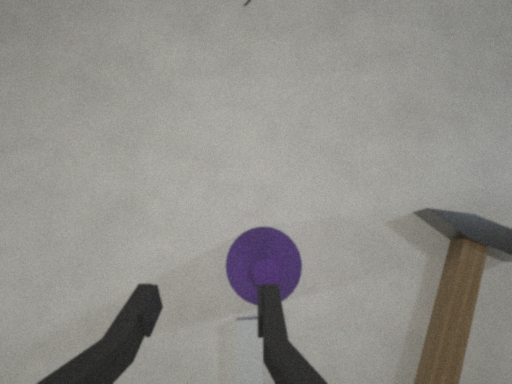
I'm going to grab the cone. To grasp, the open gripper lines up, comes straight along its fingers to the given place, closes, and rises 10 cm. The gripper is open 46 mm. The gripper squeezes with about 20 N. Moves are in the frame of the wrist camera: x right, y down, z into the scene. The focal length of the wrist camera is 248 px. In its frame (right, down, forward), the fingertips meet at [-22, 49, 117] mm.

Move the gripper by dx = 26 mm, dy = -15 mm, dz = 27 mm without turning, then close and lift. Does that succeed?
Yes.

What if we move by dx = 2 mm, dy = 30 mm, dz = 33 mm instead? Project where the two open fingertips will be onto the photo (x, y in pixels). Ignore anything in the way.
[184, 322] and [259, 322]

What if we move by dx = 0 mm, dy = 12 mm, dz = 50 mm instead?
[189, 282] and [257, 282]

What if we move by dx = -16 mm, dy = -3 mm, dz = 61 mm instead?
[171, 255] and [235, 255]

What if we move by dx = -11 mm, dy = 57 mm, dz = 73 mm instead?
[182, 329] and [242, 329]
